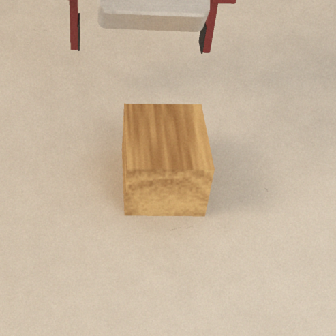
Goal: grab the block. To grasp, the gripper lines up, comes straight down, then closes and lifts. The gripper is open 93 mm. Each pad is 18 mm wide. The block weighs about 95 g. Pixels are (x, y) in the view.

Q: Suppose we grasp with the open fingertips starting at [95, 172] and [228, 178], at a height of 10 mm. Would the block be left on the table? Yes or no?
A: No
